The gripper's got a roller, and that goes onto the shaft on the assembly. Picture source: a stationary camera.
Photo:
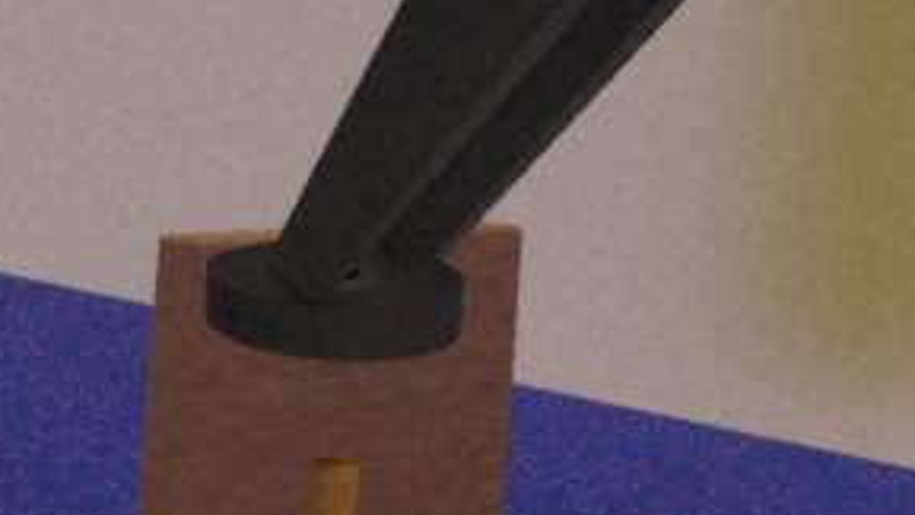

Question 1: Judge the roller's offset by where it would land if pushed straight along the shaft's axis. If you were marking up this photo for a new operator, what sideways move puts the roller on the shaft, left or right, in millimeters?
Right, 1.9 mm
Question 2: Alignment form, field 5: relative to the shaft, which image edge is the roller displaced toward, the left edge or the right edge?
Left edge
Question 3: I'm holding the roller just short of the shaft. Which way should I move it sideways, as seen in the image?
Right.
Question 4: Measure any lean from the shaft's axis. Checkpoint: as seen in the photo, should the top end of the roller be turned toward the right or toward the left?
right
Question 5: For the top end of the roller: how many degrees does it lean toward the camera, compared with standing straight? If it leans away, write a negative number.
+8°
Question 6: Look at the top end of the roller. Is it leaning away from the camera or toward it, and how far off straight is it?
Toward the camera, 8 degrees
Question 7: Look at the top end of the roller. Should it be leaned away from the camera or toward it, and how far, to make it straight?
Away from the camera, 8 degrees
